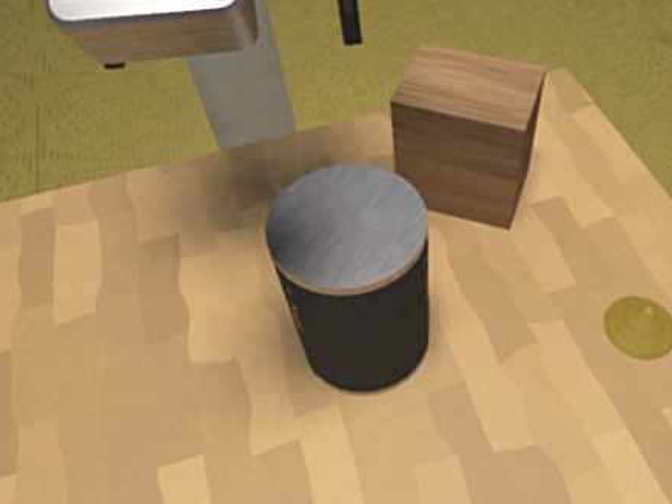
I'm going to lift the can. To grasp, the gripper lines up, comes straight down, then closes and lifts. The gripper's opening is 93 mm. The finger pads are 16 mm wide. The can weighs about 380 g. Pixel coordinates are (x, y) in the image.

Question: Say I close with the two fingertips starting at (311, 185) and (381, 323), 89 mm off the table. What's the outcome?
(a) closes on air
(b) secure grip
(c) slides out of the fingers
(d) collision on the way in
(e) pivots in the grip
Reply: b
